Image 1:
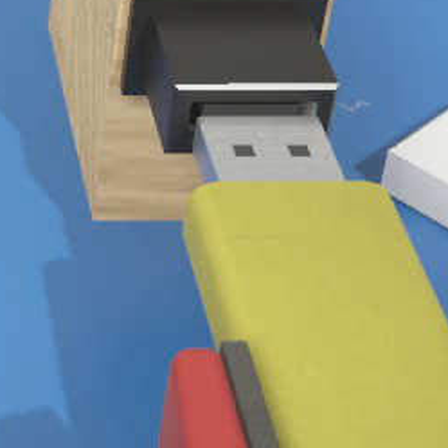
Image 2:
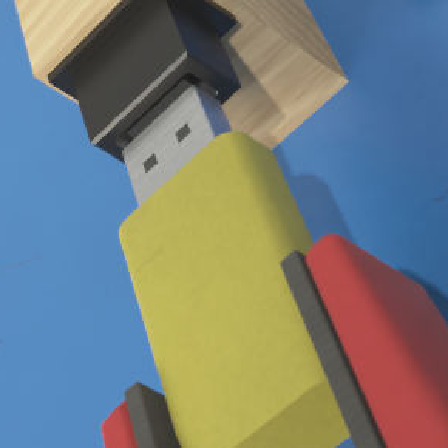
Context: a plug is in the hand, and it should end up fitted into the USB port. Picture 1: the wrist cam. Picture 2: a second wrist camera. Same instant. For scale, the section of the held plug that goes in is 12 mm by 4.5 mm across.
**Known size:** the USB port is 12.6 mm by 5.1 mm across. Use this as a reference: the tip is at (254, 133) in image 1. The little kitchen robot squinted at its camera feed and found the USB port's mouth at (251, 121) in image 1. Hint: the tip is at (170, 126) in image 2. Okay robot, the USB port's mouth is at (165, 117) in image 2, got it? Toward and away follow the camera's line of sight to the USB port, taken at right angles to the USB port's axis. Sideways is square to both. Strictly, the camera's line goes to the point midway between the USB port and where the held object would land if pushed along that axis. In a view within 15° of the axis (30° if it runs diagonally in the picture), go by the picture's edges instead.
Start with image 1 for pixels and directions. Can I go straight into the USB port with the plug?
Yes. It's lined up and straight, so slide it straight in.

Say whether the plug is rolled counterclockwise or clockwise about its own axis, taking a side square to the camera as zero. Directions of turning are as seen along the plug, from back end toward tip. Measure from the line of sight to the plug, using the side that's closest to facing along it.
clockwise

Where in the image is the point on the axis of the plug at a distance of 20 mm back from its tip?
(305, 270)

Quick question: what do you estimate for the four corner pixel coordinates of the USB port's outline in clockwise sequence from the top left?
(191, 101), (318, 101), (310, 141), (185, 142)

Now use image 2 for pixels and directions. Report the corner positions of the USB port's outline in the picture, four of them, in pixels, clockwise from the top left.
(113, 142), (187, 71), (219, 91), (144, 161)

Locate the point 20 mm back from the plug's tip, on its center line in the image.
(212, 243)

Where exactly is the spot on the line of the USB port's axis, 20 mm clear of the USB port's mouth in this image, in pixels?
(208, 233)

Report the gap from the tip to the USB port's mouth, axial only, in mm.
2

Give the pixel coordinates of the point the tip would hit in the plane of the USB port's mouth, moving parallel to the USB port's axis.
(167, 118)

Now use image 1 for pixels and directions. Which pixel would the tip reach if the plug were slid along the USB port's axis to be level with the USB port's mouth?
(251, 123)

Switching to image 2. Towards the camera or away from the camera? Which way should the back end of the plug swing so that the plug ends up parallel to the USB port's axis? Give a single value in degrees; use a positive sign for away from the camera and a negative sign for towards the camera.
0.3
